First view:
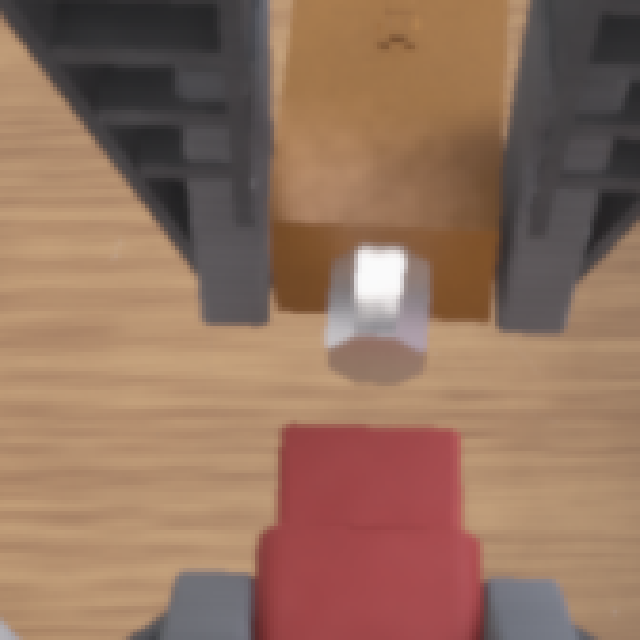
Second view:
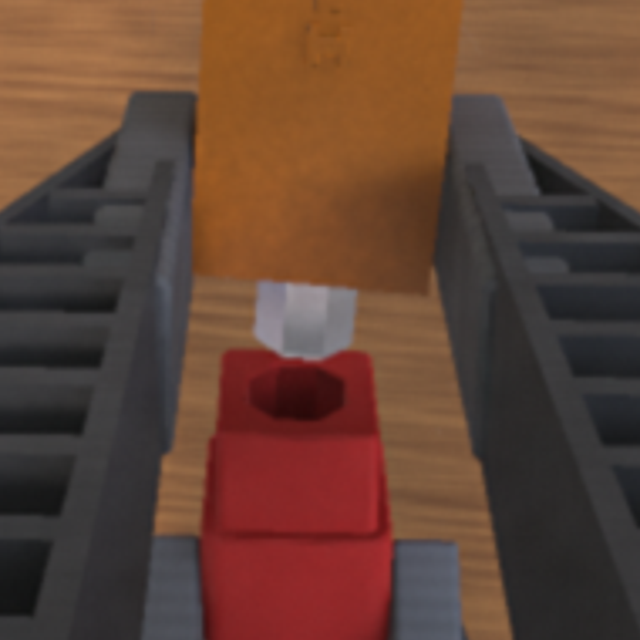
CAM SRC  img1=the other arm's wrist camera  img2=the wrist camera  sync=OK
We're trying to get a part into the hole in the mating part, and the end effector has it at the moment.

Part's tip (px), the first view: [375, 361]
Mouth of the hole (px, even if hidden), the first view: [367, 467]
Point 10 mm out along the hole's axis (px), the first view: [369, 375]
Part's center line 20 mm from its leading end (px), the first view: [389, 186]
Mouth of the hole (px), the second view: [297, 390]
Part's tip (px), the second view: [303, 331]
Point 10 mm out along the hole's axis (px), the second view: [298, 300]
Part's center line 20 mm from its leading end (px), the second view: [319, 141]
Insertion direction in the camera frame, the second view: [0.00, 0.95, 0.30]
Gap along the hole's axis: 9.0 mm
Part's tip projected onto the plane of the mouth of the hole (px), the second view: [302, 413]
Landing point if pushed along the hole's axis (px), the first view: [374, 445]
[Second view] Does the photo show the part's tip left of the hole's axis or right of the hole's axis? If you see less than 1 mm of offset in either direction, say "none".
none
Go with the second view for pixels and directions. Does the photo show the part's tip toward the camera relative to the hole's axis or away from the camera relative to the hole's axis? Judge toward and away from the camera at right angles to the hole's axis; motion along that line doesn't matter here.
Toward
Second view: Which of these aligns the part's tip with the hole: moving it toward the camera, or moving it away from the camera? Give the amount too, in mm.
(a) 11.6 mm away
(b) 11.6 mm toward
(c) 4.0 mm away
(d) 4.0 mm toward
c
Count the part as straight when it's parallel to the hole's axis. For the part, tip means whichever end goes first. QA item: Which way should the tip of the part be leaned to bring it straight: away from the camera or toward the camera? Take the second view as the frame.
The tip should be leaned 2° toward the camera.
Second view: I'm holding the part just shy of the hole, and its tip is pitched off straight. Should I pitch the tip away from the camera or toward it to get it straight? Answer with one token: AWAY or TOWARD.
TOWARD
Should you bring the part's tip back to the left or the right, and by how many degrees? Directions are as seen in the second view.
The right, 3°
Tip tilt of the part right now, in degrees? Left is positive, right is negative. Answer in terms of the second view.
+3°
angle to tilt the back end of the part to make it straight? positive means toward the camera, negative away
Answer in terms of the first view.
-2°
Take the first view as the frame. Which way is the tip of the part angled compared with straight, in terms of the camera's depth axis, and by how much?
Away from the camera, 2°
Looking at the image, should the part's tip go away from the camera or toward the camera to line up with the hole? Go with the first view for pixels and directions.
Away
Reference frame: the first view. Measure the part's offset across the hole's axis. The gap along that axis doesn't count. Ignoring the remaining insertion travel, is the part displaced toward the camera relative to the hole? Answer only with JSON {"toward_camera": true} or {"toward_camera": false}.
{"toward_camera": true}
